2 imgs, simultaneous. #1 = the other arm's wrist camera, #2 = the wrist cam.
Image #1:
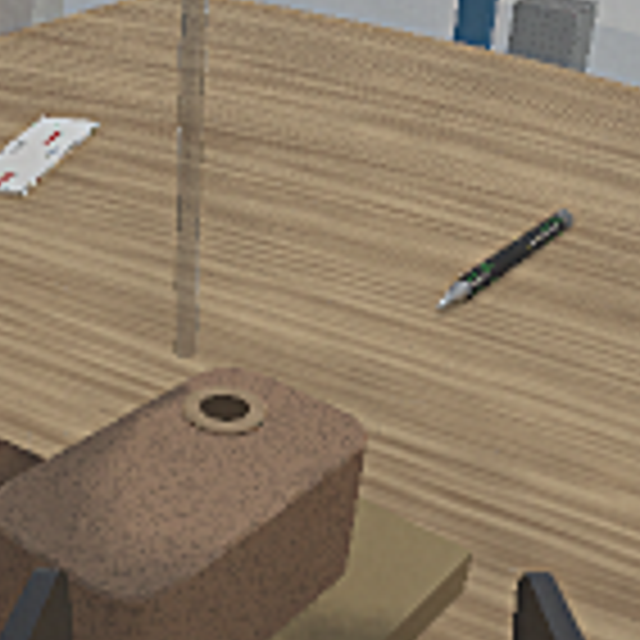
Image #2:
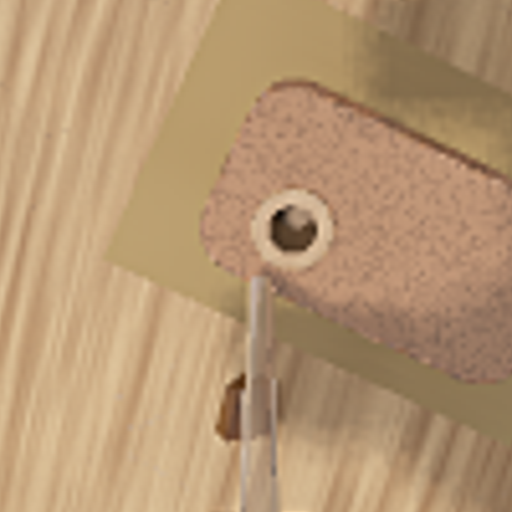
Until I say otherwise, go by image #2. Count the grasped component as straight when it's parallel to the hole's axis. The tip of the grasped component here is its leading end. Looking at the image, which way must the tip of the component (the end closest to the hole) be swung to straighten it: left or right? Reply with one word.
right
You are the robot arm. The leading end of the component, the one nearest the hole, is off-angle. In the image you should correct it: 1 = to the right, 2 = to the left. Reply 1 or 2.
1
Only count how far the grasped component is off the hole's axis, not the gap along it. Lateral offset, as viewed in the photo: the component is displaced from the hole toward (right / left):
Left
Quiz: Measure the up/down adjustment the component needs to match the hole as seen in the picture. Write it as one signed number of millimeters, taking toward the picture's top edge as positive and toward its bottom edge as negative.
+10.0 mm
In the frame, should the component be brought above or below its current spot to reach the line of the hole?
Above
